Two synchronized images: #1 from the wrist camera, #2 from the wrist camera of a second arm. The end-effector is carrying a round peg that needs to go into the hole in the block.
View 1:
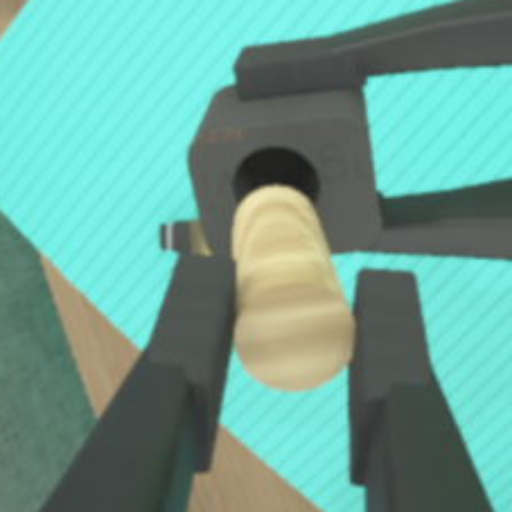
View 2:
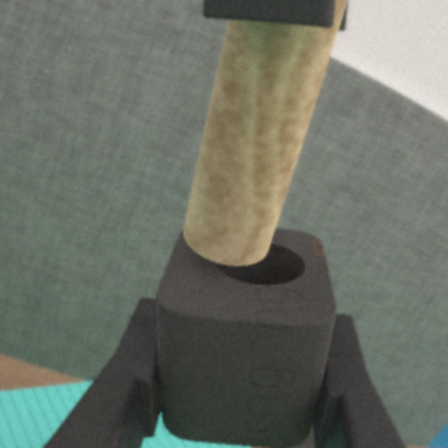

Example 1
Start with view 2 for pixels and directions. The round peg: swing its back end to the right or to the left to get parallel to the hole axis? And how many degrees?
left, 9.8°
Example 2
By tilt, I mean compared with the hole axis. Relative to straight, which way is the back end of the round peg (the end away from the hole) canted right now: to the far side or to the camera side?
Camera side
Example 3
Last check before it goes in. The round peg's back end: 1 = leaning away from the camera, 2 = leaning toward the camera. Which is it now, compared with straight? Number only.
2
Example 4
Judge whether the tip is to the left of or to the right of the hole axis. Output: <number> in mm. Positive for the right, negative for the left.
-8.3
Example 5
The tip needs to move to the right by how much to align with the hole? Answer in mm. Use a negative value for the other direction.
8.3
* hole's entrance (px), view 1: (276, 186)
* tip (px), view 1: (275, 226)
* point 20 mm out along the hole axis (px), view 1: (270, 226)
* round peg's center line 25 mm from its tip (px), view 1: (281, 262)
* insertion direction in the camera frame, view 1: [0.04, -0.41, 0.91]
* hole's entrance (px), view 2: (260, 261)
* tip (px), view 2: (226, 238)
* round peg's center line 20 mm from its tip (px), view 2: (246, 162)
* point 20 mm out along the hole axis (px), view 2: (267, 180)
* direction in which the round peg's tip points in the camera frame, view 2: [-0.23, 0.79, 0.56]
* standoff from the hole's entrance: 4.9 mm
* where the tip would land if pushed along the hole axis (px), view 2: (225, 256)
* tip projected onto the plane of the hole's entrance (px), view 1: (277, 217)
